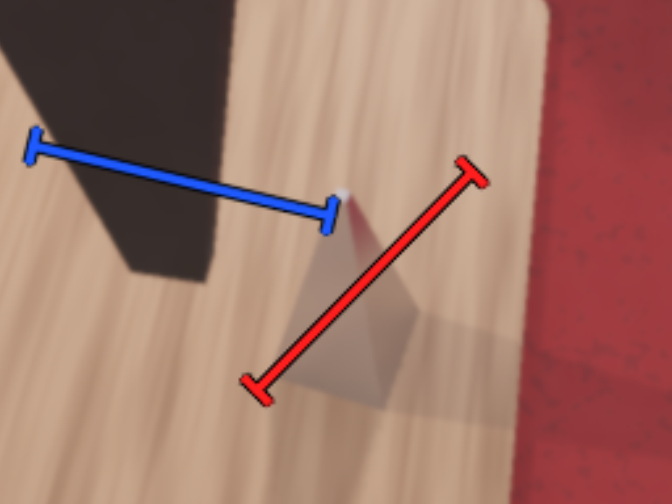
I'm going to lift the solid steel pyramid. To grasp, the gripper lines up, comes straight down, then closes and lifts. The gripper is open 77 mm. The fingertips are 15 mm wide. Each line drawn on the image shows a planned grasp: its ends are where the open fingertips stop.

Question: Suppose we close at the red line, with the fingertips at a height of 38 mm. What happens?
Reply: It's held firmly, and lifts cleanly.
